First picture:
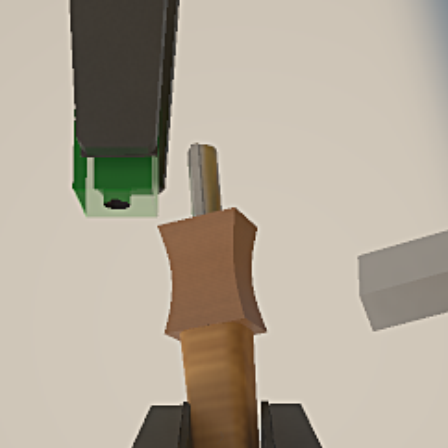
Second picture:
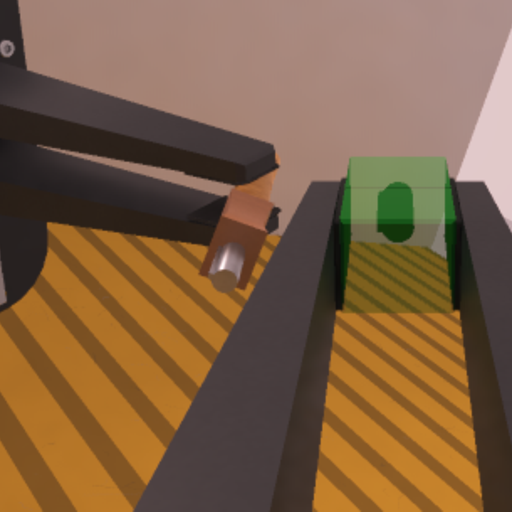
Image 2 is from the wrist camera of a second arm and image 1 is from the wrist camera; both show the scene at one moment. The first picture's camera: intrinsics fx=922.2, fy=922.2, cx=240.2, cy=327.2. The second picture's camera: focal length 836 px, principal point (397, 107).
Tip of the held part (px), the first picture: (202, 151)
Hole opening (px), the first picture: (117, 205)
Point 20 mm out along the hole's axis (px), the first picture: (115, 317)
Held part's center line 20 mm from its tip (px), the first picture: (212, 282)
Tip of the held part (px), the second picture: (224, 281)
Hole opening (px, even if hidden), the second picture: (397, 195)
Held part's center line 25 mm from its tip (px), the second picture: (241, 226)
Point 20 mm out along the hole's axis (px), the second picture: (397, 152)
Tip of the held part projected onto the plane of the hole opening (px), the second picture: (222, 286)
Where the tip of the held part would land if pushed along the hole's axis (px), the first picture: (202, 140)
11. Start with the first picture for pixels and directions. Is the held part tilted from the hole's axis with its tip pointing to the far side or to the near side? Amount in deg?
5° to the far side
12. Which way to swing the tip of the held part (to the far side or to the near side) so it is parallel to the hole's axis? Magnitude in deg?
5° to the near side
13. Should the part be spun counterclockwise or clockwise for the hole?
Clockwise
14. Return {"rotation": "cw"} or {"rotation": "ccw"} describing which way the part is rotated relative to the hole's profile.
{"rotation": "ccw"}
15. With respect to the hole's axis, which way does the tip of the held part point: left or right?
Left
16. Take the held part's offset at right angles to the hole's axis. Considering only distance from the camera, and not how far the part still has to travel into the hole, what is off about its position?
It is too close to the camera
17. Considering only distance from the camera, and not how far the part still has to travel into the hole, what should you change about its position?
Move it farther from the camera
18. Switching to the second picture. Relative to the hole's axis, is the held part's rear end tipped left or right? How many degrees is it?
3° left
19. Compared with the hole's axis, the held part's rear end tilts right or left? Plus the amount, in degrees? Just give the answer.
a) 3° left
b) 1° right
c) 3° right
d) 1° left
a
